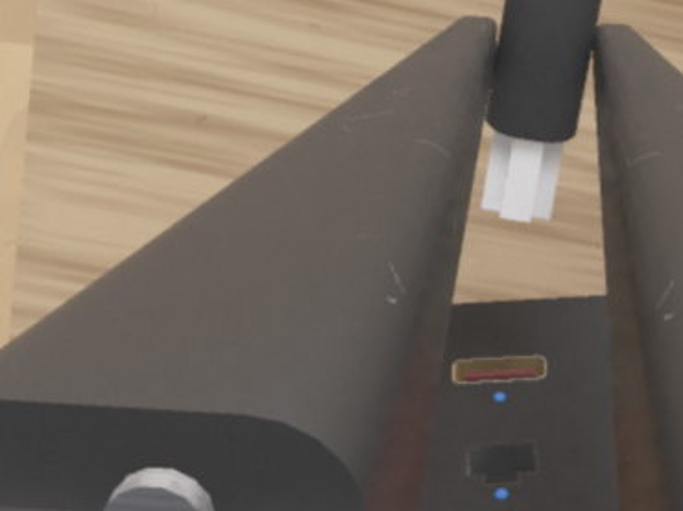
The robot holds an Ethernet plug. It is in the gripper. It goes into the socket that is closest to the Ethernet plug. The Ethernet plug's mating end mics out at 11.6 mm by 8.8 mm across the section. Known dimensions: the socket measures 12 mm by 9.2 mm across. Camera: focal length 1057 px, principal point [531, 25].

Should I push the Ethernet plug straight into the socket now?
No. Swing the Ethernet plug's back end 12.0 deg to the left and 3.8 deg nearer to the camera, pivoting on its tip. Turn it 4.0 deg anticlockwise, as seen from its back end. Shift the Ethernet plug 5 mm to the left and 7 mm nearer to the camera. Then slide it straight in.

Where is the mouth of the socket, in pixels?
[500, 459]

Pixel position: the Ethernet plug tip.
[516, 206]

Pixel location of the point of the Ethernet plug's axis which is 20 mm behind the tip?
[535, 97]

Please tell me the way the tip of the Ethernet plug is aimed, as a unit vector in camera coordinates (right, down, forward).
[-0.16, 0.95, 0.27]

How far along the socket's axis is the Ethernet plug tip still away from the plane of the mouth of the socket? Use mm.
48 mm

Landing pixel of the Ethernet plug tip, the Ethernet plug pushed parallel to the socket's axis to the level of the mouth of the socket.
[527, 430]
